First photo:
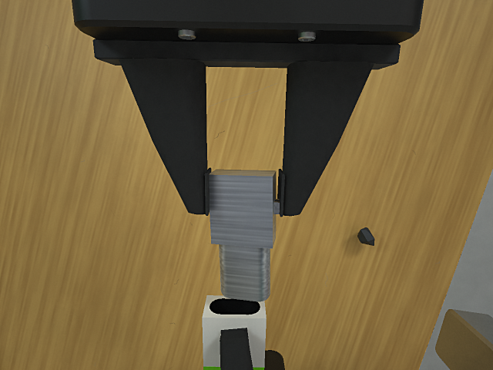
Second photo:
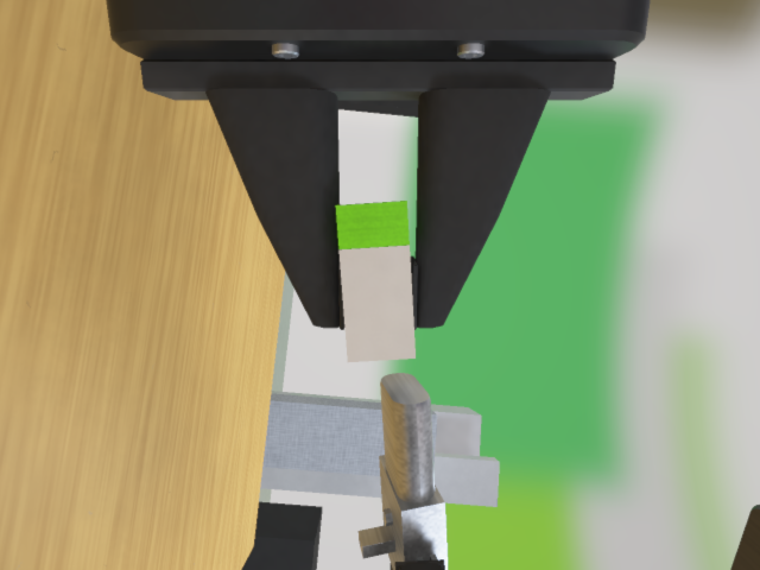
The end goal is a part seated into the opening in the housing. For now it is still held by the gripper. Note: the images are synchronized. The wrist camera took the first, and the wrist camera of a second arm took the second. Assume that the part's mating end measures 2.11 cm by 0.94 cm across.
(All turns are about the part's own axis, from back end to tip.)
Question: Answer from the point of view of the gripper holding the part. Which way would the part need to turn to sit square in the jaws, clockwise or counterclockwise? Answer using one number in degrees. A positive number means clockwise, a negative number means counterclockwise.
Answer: -12

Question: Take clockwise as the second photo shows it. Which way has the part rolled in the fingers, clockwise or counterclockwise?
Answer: Counterclockwise

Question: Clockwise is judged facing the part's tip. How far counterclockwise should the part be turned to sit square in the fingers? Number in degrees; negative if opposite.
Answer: -12
